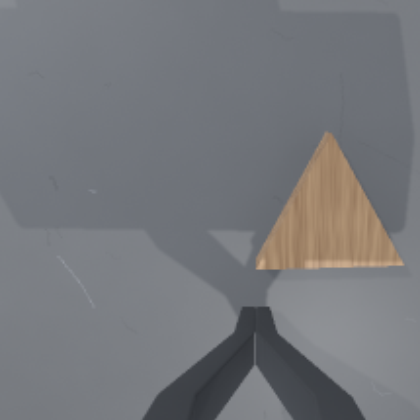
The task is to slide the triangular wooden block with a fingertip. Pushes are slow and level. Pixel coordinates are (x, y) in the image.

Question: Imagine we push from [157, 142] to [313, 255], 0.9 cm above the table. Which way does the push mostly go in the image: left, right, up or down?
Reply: right

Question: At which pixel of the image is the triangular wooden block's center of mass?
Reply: [327, 221]

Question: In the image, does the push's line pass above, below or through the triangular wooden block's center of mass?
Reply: Below it

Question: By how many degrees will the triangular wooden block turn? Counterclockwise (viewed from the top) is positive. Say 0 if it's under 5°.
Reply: 43
